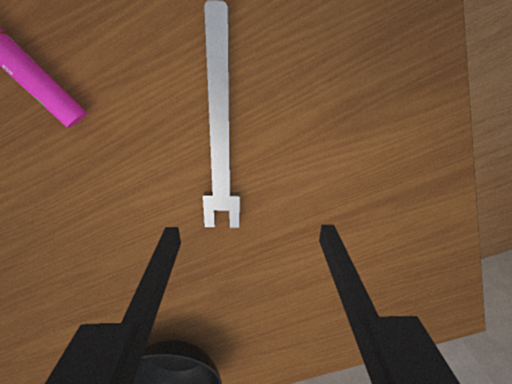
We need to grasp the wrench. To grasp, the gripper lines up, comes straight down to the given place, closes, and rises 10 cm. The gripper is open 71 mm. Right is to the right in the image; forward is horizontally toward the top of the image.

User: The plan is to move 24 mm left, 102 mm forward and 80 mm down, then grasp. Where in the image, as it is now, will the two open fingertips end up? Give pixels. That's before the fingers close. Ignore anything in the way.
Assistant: (146, 11) and (267, 11)

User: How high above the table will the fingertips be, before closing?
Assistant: 2 mm

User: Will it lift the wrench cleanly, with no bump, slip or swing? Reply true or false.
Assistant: true
